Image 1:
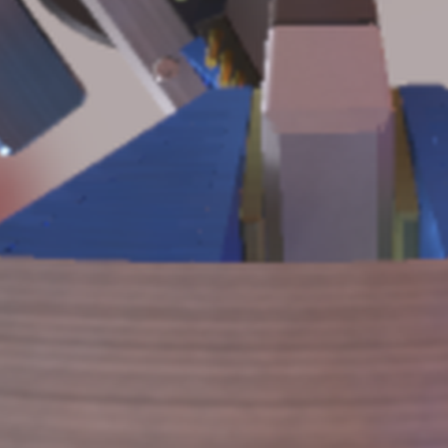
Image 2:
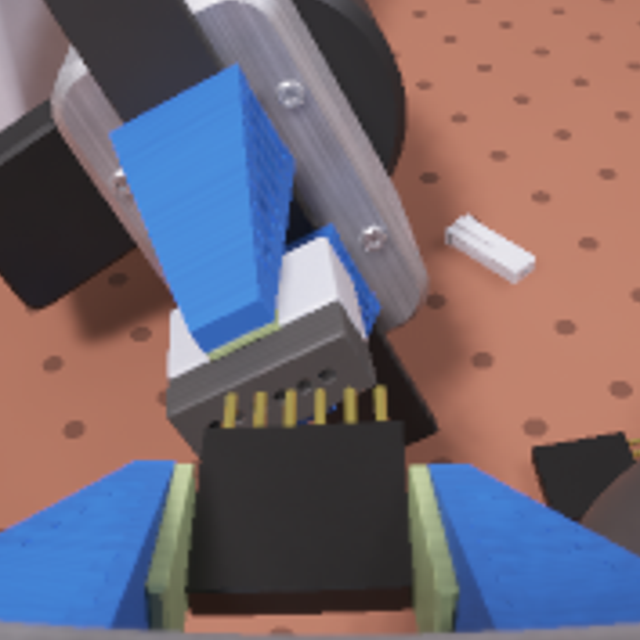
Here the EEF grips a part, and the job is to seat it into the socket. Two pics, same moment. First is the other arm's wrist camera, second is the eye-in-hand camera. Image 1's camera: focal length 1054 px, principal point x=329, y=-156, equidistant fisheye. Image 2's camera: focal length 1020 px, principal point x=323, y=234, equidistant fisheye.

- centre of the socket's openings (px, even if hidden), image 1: x=325, y=108
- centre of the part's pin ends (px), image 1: x=241, y=116
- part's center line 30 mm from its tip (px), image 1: x=256, y=2
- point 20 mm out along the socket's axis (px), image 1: x=323, y=36
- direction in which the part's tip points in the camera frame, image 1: [0.00, 0.35, -0.94]
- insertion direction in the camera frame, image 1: [0.02, 0.23, -0.97]
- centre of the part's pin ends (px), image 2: x=305, y=393
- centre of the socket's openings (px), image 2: x=271, y=402
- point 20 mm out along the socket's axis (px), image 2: x=280, y=501
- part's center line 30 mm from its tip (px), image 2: x=299, y=598
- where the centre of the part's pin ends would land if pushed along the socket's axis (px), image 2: x=295, y=319
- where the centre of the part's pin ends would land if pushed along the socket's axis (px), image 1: x=233, y=182

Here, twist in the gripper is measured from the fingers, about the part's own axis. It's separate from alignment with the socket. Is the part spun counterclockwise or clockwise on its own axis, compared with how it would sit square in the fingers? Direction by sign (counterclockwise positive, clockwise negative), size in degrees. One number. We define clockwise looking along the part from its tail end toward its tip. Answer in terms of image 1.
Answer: +5

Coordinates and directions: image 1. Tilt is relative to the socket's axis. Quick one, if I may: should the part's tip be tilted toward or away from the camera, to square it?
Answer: Toward

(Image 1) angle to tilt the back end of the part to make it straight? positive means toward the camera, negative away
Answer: -7°

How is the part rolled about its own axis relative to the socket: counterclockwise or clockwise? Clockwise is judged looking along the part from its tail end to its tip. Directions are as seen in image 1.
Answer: clockwise

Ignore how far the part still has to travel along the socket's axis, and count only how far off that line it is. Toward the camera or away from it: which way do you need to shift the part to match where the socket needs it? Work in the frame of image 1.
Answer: Toward

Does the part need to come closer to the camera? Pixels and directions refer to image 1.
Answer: Yes.

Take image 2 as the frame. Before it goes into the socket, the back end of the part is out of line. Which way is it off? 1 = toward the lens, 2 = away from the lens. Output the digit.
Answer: 2

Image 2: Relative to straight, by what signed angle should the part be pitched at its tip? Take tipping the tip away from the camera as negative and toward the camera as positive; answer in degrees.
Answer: -4°
